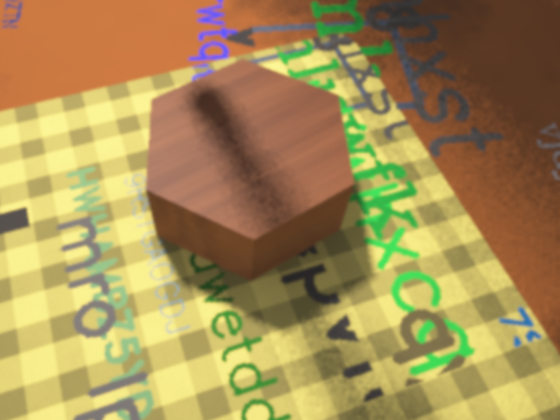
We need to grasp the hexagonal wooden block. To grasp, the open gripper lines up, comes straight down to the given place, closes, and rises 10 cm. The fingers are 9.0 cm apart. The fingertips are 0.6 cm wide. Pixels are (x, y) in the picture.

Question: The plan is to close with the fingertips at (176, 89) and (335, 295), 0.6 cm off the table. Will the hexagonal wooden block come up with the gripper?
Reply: Yes.
